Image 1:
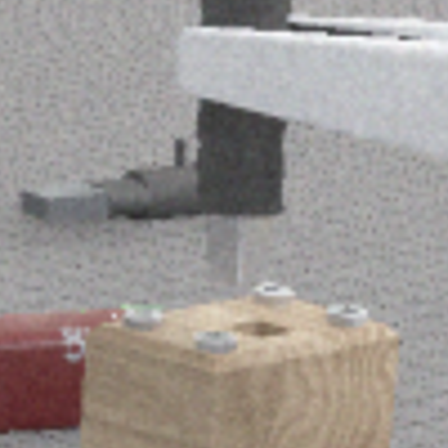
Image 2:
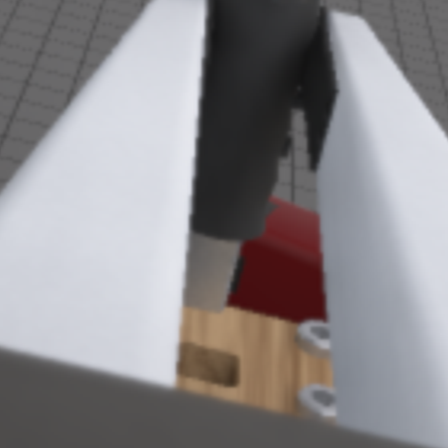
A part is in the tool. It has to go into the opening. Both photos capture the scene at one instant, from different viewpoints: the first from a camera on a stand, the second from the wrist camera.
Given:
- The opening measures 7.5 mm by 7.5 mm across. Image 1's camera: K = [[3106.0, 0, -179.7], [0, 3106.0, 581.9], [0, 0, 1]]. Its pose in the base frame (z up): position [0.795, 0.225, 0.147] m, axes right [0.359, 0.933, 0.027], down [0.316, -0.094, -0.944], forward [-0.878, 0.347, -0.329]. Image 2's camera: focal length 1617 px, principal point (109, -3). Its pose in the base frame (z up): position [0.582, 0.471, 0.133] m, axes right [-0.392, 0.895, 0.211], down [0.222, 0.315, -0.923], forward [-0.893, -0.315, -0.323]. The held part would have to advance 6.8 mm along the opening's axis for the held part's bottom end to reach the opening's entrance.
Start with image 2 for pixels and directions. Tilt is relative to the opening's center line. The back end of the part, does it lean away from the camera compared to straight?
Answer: Yes

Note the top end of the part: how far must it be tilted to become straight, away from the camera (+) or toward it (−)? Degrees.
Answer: -3°

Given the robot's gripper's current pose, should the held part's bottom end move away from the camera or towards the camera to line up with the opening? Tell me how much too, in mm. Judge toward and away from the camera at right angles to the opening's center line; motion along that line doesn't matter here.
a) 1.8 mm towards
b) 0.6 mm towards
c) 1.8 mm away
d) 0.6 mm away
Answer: a

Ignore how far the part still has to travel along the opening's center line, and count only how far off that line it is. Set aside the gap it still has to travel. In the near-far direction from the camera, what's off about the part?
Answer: It's too far from the camera.

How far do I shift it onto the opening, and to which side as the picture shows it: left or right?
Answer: 3.4 mm to the right

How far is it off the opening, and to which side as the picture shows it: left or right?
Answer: 3.4 mm to the left

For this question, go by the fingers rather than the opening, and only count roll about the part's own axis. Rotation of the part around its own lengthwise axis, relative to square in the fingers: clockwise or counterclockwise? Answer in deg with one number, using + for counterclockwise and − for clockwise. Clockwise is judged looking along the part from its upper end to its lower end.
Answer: +4
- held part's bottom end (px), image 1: (236, 281)
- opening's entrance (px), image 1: (259, 328)
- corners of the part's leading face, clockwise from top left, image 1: (202, 281), (233, 274), (270, 280), (239, 288)
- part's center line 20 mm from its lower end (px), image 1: (240, 137)
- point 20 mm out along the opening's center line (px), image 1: (270, 187)
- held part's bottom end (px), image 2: (193, 295)
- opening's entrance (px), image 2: (206, 363)
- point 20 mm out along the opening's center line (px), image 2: (248, 207)
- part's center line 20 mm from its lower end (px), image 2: (234, 132)
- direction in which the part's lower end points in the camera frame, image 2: [-0.21, 0.94, 0.28]
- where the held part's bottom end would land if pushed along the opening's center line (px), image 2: (179, 347)
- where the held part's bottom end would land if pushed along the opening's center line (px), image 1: (233, 328)

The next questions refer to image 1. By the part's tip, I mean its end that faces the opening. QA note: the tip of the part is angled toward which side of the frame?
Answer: Right

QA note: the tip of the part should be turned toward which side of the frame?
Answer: Left
